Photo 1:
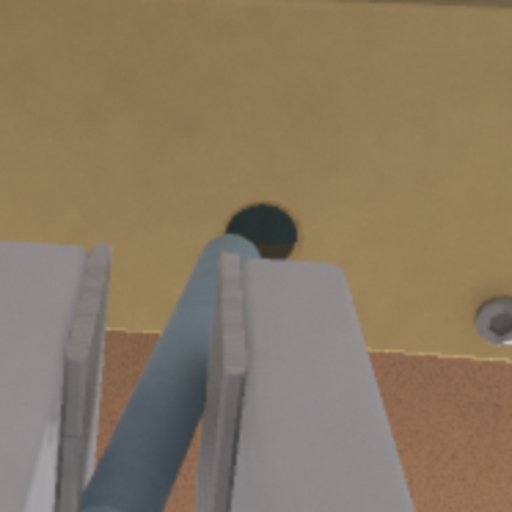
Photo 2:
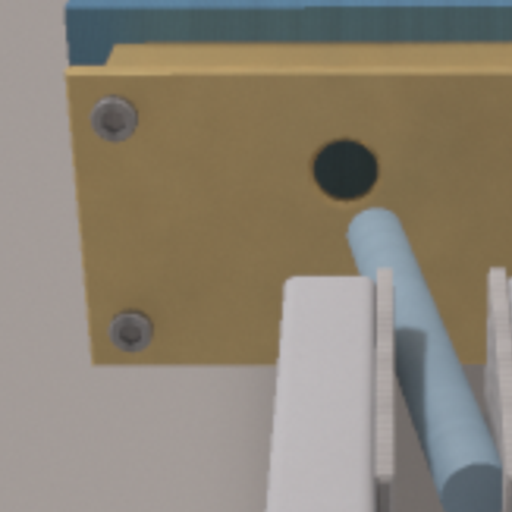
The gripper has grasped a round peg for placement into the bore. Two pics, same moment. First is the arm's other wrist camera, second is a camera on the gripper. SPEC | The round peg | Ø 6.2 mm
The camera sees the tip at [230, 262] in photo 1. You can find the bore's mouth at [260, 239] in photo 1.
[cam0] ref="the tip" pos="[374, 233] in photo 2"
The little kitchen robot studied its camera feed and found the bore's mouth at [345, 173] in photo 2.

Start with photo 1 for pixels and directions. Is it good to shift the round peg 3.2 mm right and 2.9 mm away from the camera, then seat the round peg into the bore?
No. Swing the round peg's tail end 10° right, pivoting on its tip. Then make that move, and slide it straight in.
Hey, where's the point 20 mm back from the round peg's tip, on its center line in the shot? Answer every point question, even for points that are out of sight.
[192, 347]
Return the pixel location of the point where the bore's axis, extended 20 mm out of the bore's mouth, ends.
[263, 321]
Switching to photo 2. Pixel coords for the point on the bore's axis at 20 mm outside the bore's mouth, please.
[341, 243]
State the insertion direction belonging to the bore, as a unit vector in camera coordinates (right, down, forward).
[-0.02, -0.44, 0.90]
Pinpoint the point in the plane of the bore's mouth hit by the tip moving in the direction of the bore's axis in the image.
[375, 192]
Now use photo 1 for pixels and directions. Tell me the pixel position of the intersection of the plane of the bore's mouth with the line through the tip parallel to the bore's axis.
[230, 217]
